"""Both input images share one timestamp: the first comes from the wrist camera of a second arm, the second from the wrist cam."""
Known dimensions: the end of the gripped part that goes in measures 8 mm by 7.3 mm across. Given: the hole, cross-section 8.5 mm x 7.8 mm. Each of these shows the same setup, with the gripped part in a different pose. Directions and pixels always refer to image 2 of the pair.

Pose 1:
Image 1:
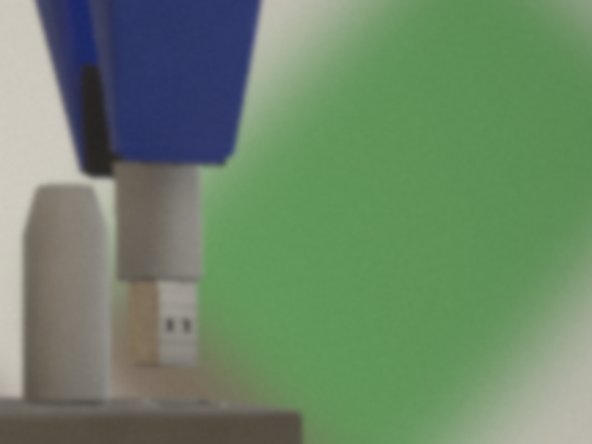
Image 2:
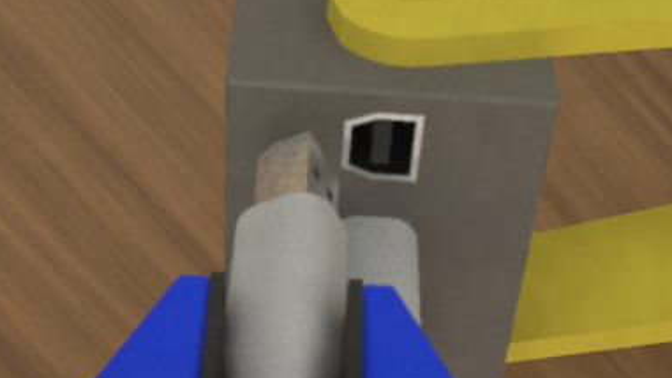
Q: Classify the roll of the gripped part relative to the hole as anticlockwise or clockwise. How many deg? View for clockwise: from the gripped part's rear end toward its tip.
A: 28.6° anticlockwise
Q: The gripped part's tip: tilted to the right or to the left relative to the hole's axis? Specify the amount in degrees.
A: 0.4° right
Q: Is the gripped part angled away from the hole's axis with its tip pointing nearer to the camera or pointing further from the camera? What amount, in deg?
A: 0.0°
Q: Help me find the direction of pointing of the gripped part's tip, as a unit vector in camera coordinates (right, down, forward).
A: [-0.01, -0.69, 0.72]

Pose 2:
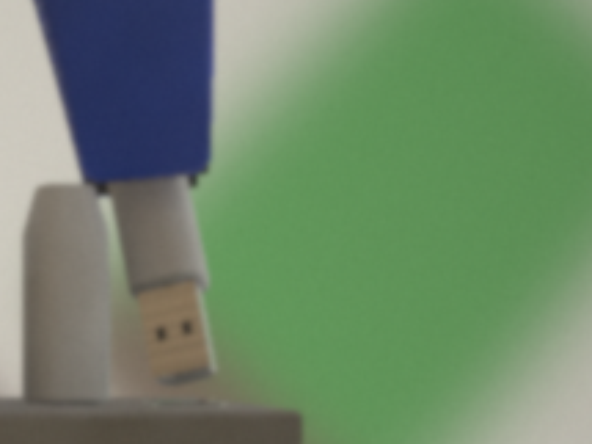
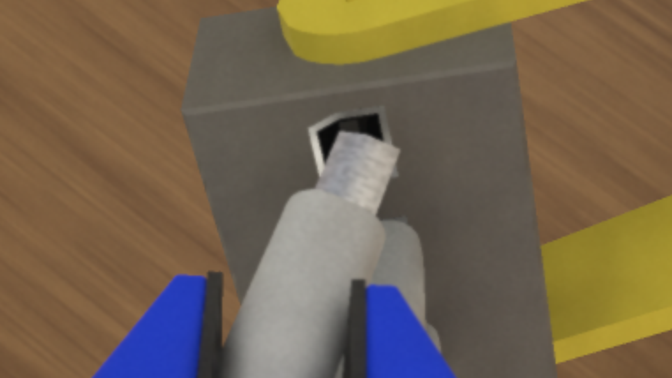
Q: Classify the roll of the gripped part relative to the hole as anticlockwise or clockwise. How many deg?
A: 29.5° clockwise
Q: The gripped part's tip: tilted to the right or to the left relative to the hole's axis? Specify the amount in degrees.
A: 14.3° right
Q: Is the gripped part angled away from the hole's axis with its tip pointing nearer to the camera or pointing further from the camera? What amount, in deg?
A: 9.1° nearer
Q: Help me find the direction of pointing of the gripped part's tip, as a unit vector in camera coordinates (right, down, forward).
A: [0.24, -0.71, 0.66]

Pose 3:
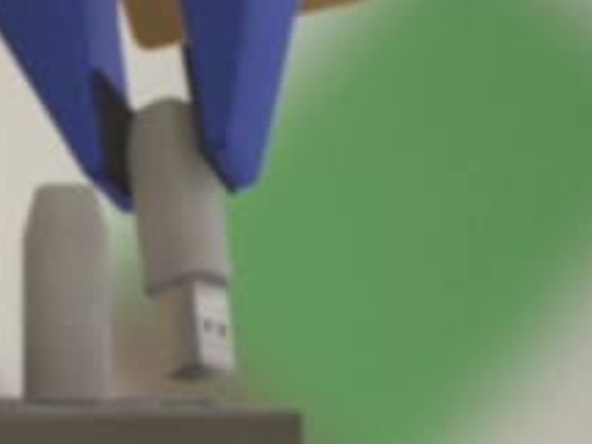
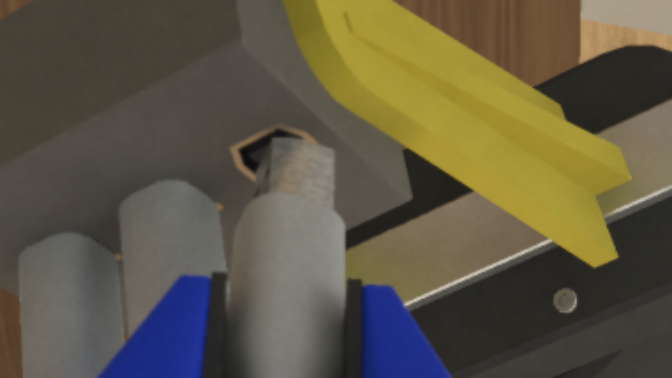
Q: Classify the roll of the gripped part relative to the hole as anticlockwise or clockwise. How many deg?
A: 35.0° anticlockwise
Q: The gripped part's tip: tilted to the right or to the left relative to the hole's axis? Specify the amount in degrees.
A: 7.9° right
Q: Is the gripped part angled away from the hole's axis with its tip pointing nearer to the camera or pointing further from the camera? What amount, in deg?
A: 14.9° further
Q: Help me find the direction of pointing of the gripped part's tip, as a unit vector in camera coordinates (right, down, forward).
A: [-0.03, -0.69, 0.72]
